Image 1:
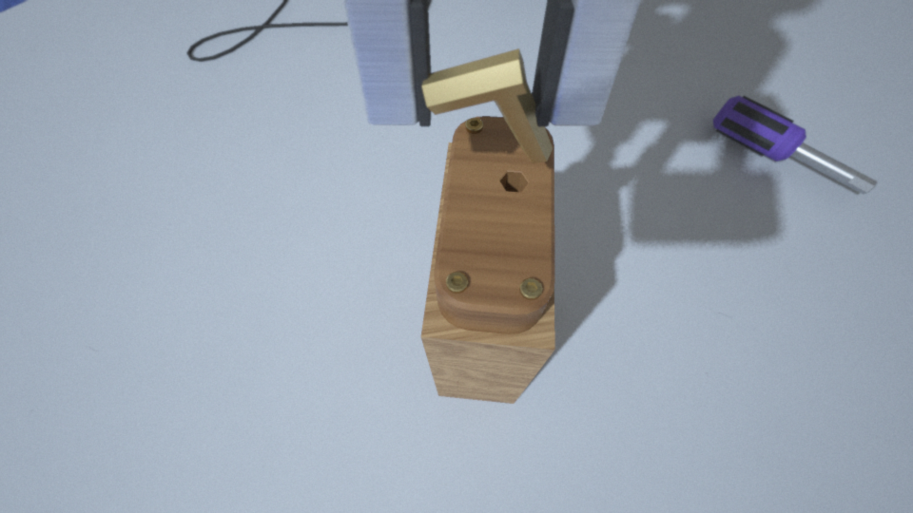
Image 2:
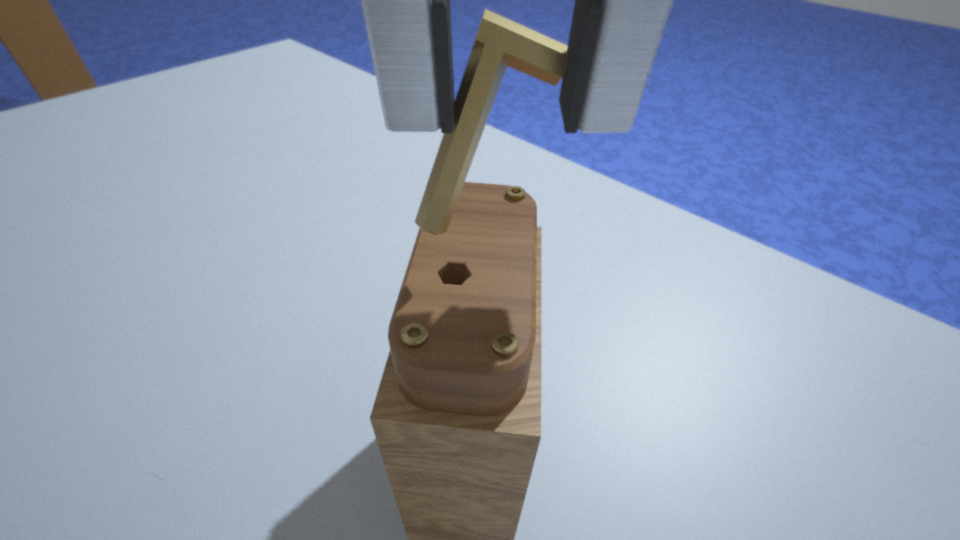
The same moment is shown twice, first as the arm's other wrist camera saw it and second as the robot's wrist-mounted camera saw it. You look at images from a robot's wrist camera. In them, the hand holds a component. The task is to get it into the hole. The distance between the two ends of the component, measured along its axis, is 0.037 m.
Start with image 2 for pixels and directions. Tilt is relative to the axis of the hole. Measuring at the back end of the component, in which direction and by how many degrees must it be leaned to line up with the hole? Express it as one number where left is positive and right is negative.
+21°
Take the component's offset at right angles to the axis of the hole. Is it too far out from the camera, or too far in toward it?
Too far out from the camera, 0.8 mm.
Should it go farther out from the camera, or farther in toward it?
Farther in toward the camera, 0.8 mm.
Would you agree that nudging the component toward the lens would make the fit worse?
No
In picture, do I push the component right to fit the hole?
Yes
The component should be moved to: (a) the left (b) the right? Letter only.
b
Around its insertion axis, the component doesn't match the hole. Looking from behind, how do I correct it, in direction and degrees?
Clockwise by 6°
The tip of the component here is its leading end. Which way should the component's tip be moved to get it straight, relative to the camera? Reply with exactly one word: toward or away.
away
